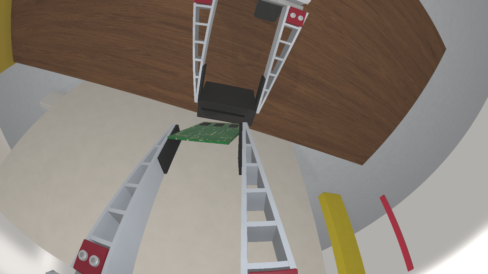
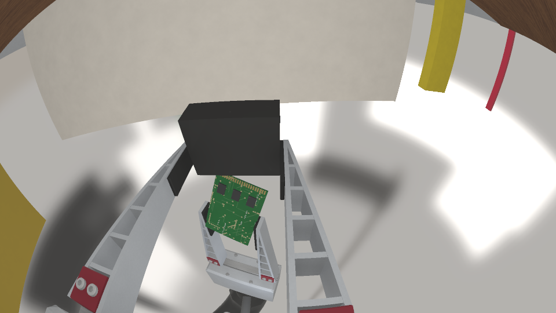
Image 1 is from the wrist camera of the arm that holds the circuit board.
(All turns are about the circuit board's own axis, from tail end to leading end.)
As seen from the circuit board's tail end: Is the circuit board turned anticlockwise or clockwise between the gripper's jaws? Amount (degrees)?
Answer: 3° clockwise
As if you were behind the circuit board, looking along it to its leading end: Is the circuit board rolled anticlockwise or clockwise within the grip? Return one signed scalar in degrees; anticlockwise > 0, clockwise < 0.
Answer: -3
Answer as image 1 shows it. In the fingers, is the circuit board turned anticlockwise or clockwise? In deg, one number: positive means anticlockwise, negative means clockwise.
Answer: -3
